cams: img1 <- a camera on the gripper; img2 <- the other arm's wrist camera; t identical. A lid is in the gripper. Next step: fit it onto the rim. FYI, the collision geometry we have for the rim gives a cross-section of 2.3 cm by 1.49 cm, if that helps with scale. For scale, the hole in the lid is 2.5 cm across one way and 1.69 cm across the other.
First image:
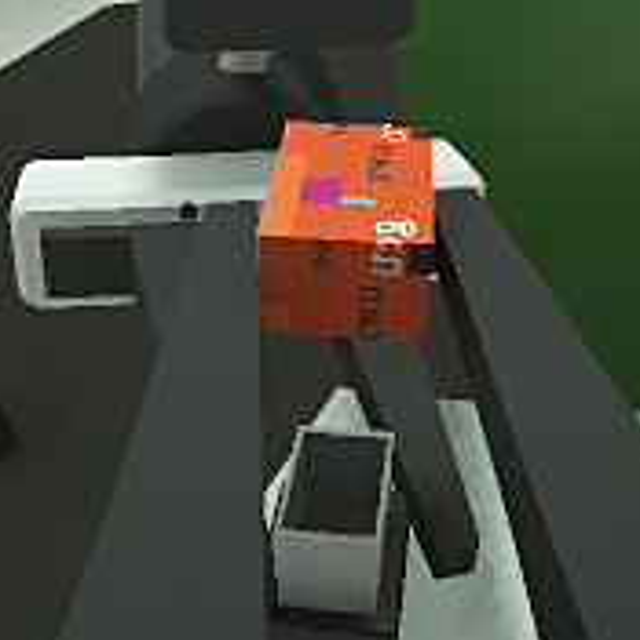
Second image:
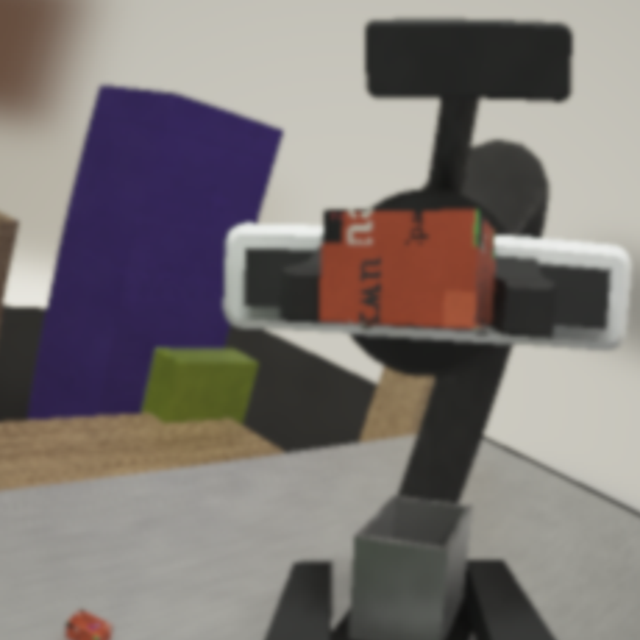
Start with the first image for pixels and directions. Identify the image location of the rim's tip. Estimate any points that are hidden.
(337, 481)
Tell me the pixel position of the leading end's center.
(349, 270)
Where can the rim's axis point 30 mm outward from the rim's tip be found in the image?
(339, 328)
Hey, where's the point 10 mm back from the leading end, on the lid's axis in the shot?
(351, 208)
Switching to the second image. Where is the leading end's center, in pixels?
(415, 323)
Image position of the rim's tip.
(417, 520)
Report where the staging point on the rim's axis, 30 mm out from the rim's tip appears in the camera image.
(429, 339)
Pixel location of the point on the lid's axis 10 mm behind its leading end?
(418, 254)
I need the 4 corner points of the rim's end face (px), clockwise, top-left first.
(392, 495), (472, 505), (448, 550), (353, 536)
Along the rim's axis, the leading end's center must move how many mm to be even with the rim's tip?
33 mm
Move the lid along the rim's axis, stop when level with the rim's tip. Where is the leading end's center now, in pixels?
(402, 538)
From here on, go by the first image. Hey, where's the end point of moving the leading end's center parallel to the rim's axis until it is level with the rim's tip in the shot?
(346, 439)
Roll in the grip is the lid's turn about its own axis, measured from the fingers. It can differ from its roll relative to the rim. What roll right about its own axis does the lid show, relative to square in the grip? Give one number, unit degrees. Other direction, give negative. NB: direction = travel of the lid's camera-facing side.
-9
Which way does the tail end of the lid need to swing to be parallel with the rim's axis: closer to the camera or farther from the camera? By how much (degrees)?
farther, 2°
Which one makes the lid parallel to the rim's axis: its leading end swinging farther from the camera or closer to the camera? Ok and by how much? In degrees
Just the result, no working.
closer, 2°
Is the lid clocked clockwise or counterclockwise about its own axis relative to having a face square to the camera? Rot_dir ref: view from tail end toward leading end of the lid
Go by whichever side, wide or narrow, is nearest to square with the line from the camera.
clockwise
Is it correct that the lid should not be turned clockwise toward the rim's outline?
No
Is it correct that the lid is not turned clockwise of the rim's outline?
Yes
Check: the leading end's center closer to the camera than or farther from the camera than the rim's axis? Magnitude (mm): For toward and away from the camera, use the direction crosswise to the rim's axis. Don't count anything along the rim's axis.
farther, 9 mm
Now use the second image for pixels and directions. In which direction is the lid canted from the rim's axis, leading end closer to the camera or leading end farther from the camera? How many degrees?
closer, 2°
